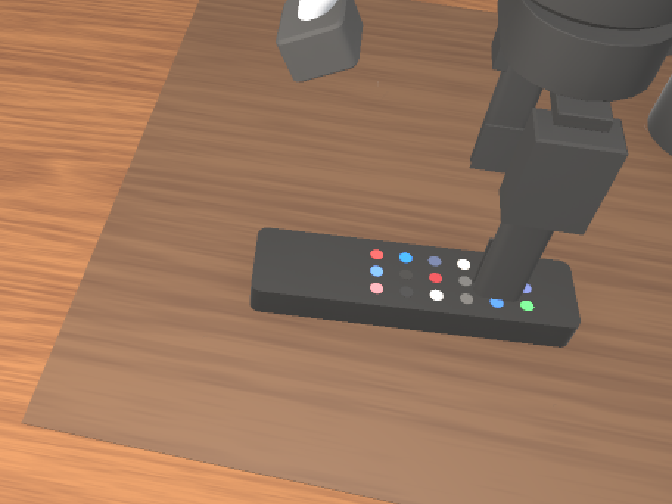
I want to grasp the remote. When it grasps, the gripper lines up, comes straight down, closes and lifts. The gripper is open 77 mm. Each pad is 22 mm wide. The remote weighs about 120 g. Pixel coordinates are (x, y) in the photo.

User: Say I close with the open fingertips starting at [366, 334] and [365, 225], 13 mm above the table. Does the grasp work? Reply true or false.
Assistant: true
